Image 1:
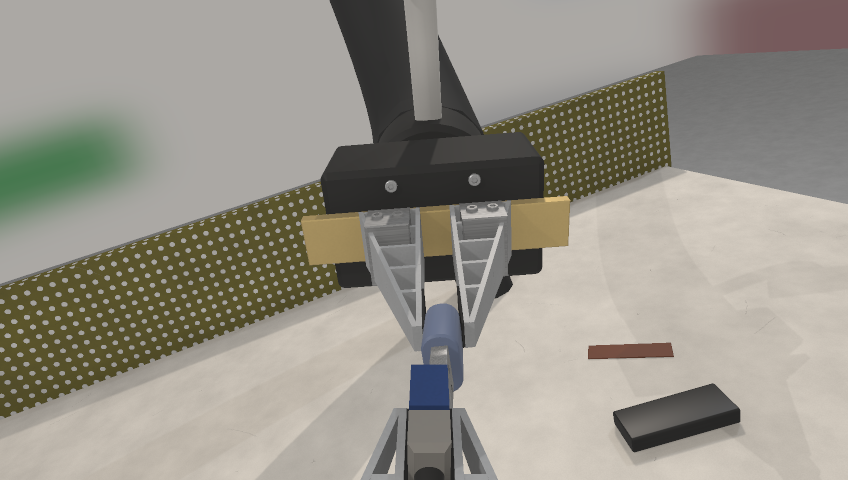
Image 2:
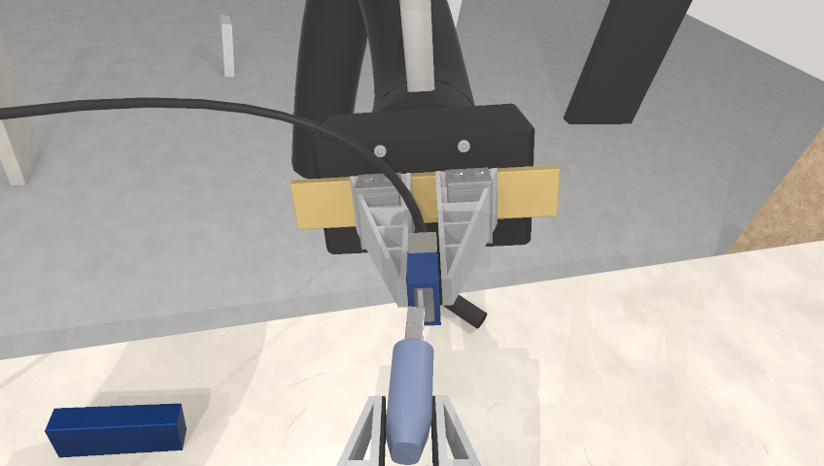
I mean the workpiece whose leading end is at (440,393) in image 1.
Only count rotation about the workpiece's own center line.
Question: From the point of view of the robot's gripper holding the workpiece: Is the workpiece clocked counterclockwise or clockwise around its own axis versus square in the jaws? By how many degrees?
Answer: clockwise, 4 degrees

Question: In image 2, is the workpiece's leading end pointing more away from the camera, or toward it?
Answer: away

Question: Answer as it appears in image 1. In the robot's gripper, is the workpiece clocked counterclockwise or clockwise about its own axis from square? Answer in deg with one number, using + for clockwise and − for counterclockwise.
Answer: -4
